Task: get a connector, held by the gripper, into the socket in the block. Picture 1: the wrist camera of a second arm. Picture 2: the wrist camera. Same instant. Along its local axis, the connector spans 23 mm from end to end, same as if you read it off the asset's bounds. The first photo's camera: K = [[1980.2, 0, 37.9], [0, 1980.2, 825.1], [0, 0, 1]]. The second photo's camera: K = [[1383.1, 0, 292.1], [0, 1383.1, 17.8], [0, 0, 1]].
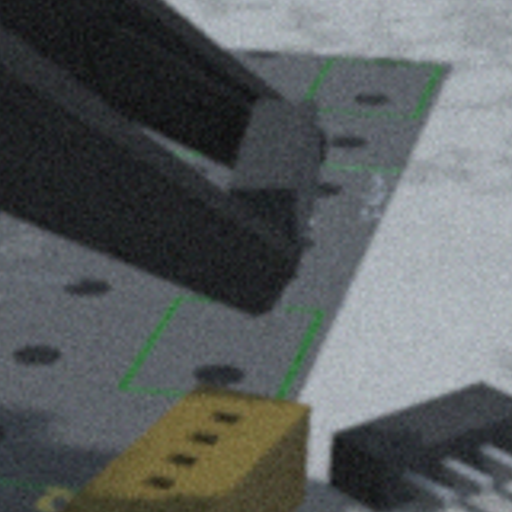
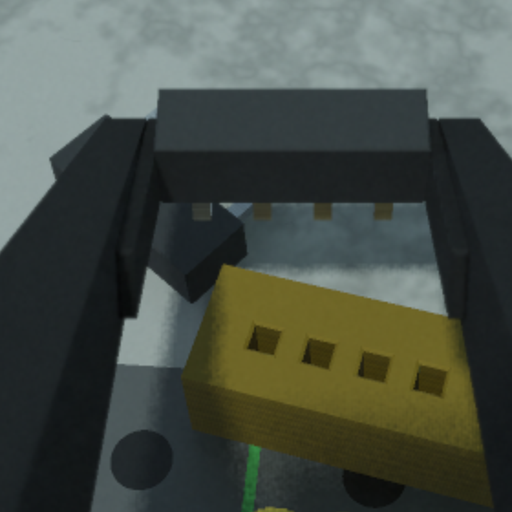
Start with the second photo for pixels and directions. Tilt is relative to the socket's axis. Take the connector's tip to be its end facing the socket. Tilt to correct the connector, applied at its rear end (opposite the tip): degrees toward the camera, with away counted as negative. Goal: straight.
-4°
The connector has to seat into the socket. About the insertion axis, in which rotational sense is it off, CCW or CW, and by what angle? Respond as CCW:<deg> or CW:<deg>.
CCW:16
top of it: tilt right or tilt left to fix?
left
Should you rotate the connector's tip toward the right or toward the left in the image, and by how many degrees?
Toward the right, 2°
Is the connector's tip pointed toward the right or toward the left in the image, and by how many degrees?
Toward the left, 2°
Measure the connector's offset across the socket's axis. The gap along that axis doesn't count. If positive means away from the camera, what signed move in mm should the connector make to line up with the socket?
-10.7 mm
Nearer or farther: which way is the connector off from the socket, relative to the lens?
Farther
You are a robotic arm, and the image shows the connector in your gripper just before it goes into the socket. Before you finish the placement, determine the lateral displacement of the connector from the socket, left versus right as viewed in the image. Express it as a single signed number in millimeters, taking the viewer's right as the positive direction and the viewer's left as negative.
-6.2 mm
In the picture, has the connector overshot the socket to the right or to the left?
It has overshot to the left.
